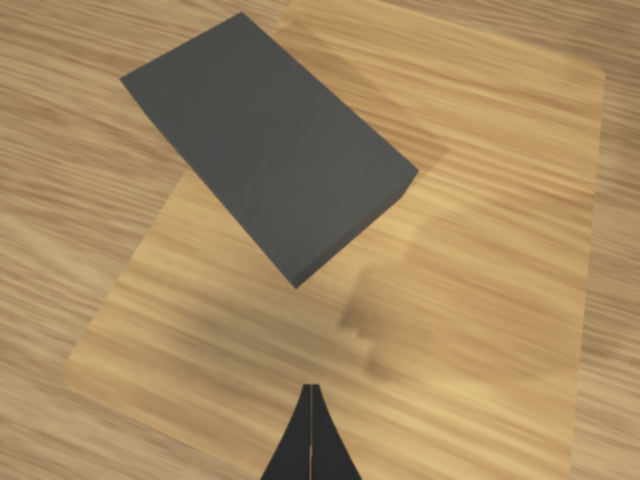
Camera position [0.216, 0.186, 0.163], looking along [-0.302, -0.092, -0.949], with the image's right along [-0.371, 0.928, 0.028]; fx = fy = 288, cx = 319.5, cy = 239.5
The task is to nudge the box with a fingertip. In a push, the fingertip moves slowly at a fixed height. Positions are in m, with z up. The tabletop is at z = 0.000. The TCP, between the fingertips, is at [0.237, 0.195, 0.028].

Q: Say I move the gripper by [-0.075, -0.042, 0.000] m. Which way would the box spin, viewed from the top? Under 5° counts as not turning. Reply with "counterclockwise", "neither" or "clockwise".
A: neither

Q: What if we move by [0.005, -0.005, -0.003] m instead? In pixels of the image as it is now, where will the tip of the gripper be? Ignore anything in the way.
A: [296, 396]

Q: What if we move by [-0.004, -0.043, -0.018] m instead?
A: [235, 340]

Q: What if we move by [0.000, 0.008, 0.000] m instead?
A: [329, 399]

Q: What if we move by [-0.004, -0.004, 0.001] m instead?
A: [305, 378]
